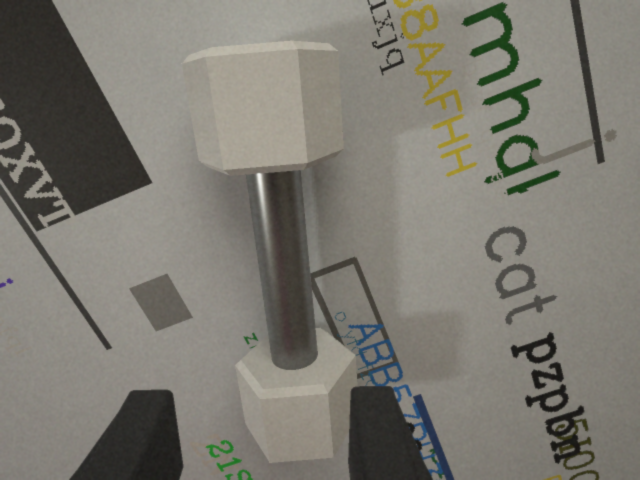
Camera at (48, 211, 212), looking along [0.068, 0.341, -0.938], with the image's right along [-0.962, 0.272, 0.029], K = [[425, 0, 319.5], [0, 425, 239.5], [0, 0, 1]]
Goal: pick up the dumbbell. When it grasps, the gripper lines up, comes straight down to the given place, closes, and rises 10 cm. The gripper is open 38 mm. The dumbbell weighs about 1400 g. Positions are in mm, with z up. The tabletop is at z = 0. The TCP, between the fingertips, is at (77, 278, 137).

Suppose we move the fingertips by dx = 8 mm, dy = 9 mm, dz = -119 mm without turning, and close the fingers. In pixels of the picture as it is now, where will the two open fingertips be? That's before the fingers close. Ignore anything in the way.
(237, 263) and (314, 262)

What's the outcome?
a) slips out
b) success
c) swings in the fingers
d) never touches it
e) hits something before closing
b

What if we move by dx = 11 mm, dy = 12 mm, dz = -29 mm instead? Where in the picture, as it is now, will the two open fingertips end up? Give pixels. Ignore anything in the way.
(186, 393) and (314, 391)

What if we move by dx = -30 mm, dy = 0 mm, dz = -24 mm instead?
(308, 335) and (446, 333)

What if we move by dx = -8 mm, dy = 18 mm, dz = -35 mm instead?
(258, 381) and (378, 379)

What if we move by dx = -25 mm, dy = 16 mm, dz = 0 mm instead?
(305, 457) and (467, 454)
